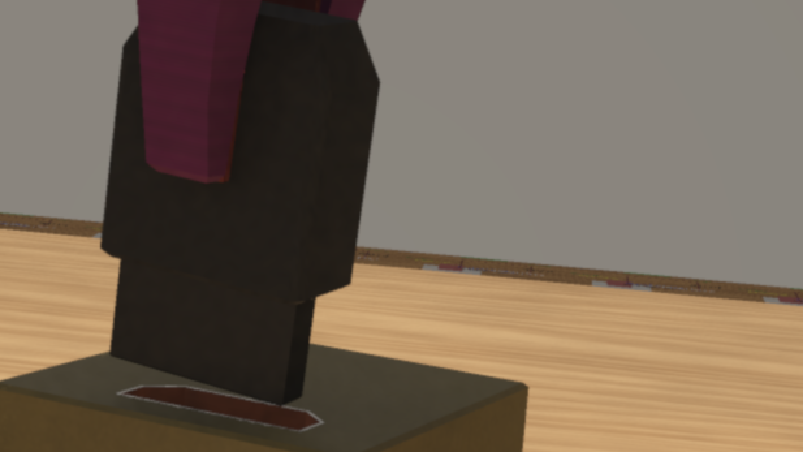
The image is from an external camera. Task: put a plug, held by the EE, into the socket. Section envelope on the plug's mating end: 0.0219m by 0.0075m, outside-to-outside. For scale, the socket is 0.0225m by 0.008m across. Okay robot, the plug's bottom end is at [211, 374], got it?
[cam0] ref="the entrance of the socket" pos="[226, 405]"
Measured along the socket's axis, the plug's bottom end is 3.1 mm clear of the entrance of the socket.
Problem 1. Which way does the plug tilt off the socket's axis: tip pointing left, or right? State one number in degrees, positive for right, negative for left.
-3
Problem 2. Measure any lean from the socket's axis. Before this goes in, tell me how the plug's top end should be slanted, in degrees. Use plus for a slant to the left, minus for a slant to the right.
+3°
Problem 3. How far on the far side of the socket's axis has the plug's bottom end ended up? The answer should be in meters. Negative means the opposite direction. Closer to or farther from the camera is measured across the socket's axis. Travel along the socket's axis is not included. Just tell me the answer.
0.001
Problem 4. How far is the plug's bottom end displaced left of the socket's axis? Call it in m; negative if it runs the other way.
0.002
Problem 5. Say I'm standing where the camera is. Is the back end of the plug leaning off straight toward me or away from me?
Toward
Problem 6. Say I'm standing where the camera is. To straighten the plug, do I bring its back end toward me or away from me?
Away
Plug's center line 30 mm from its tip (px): [246, 105]
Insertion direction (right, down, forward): [-0.07, 0.98, 0.20]
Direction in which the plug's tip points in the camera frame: [-0.13, 0.96, 0.26]
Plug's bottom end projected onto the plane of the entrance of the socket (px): [209, 401]
